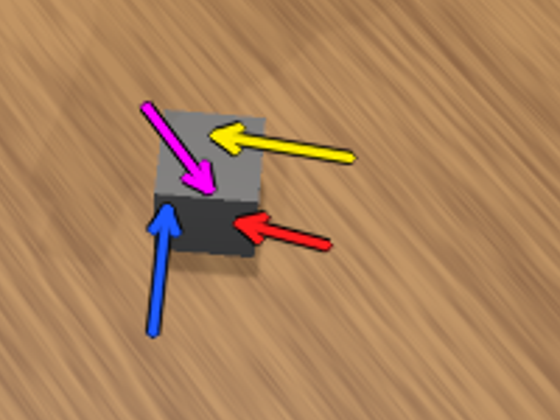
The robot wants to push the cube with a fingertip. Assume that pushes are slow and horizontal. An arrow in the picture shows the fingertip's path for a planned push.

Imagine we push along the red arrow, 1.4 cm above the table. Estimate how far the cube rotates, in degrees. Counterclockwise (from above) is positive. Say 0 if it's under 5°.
-13

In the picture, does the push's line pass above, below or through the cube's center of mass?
Below it

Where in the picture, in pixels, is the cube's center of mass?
(209, 184)

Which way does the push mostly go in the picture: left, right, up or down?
left

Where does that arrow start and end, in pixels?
From (326, 245) to (239, 222)
